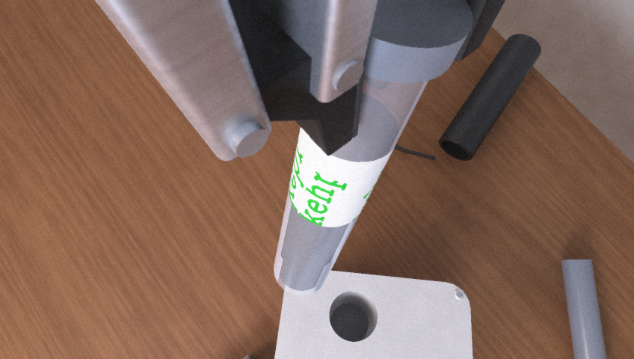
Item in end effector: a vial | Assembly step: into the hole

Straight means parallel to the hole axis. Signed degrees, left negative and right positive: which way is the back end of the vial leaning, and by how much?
+12°
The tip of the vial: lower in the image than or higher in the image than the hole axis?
higher
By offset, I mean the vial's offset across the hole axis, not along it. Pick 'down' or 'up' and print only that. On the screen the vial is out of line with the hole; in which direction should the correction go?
down
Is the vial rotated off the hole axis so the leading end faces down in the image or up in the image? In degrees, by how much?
11° down
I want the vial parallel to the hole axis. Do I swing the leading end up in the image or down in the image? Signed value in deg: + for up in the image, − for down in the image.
11
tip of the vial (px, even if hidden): (300, 269)
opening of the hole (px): (353, 315)
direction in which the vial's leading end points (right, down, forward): [-0.18, 0.56, 0.81]
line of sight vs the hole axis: 6°
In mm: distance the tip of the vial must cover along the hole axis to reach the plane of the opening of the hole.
Unclear when looking along the axis: roughly 35 to 56 mm. A side view would help.
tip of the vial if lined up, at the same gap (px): (357, 307)
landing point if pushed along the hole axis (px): (306, 283)
